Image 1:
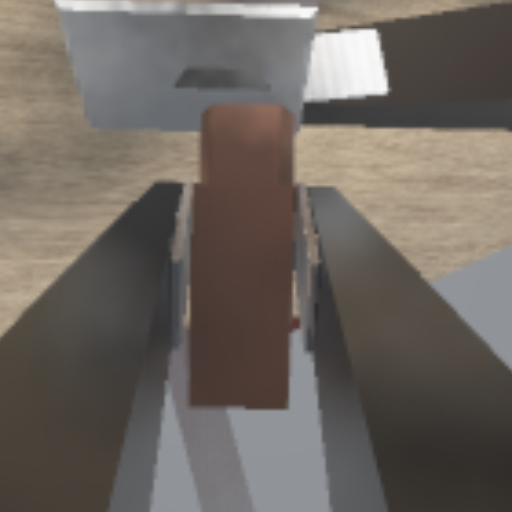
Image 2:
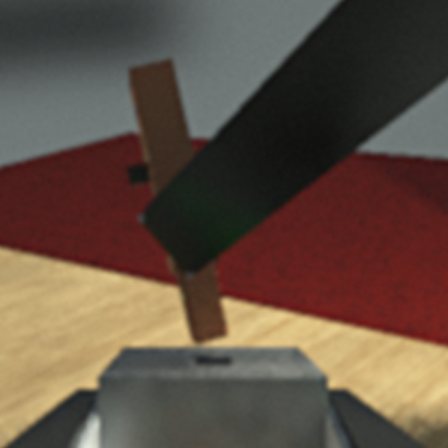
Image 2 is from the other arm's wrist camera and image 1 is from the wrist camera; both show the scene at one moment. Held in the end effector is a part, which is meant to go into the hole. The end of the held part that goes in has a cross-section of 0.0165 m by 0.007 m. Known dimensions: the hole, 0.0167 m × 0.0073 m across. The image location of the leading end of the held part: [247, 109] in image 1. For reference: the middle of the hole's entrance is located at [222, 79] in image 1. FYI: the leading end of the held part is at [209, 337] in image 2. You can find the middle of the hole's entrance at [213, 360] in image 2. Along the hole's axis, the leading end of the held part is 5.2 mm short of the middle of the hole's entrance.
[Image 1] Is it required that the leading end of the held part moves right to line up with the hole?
No
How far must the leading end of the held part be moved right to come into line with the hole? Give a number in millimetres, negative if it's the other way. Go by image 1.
-4
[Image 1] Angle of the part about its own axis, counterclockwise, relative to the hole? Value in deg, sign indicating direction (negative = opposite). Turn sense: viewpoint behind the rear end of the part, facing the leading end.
4
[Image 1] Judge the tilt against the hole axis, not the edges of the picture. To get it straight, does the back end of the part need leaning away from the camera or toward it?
Toward the camera
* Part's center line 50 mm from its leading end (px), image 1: [239, 406]
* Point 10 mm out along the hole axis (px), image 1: [220, 131]
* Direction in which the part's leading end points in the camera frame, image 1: [0.03, -0.99, 0.14]
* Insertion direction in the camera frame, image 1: [0.02, -0.93, 0.36]
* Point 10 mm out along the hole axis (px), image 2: [214, 311]
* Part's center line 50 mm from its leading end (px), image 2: [149, 74]
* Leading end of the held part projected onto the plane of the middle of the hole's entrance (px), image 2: [209, 363]
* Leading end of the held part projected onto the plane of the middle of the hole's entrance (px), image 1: [247, 82]
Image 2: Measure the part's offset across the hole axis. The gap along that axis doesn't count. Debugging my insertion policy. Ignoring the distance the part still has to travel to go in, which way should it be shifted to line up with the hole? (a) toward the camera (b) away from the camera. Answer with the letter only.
b
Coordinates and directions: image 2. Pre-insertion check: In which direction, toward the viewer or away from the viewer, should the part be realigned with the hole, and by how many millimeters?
Away from the viewer, 4 mm
